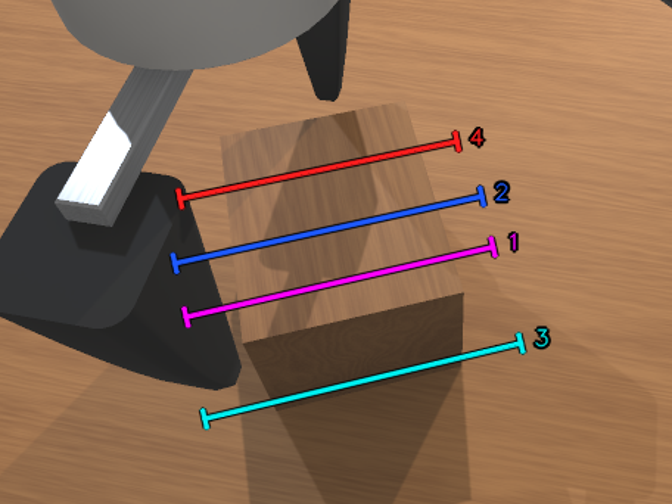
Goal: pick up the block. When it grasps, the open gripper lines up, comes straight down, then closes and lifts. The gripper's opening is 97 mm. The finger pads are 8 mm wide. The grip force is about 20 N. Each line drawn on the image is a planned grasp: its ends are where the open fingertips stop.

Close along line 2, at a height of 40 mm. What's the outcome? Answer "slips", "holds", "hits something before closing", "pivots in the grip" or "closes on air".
holds
